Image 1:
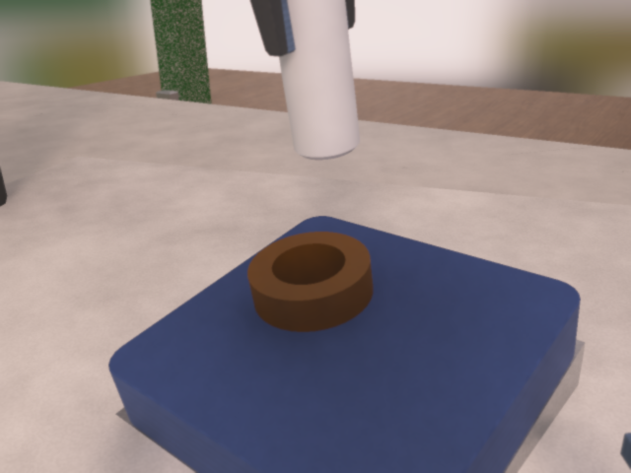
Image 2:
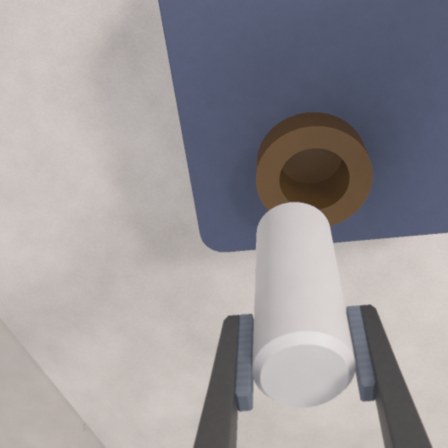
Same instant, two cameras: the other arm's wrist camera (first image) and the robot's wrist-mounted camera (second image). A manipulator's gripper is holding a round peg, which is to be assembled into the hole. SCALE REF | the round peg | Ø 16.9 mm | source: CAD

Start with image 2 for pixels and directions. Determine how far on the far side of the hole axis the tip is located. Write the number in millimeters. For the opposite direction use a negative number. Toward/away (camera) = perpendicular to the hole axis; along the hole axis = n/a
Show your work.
Image 2: tip at (293, 230), hole at (314, 179)
Image 1: tip at (327, 148), hole at (308, 263)
Let g be the gap along the axis, d the offset away from image 2's camera, and s the offset to the right in image 2
s ≈ -7.1 mm
In image 2 it looks 10.6 mm out along the axis: 0.5 g + 0.86 d + 0.04 s = 10.6
In image 1 it looks 28.0 mm out along the axis: 0.84 g + 0.37 d - 0.39 s = 28.0
Solving: g = 32.9 mm, d = -6.5 mm
Answer: -6.5

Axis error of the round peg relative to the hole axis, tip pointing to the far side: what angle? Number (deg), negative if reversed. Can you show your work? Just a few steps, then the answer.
Tip at (293, 230)
30 mm back along its center line: (301, 331)
If it were straight, that would be at (301, 330)
The difference has a component of 1.0 px to the far side
At about 4.26 px/mm, that's 1.0 / 4.26 = 0.2 mm
Its back end leans asin(0.2 / 30) = 0° that way
Answer: 0

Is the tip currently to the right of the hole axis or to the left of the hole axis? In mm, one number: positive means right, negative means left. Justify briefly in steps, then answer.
Tip at (293, 230), hole at (314, 179)
Gap along the axis ≈ 32.6 mm
Pushed straight in, it lands at (288, 163)
Its miss has a component of 24.3 px left
Scale that way ≈ 3.42 px/mm
Offset = 24.3 / 3.42 = 7.1 mm
Answer: -7.1
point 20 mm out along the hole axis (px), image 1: (298, 199)
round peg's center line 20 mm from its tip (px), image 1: (316, 70)
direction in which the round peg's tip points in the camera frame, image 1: [0.13, 0.86, 0.50]
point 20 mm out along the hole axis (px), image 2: (321, 218)
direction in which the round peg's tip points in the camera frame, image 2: [-0.04, -0.40, 0.91]
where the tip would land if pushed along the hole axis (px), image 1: (341, 256)
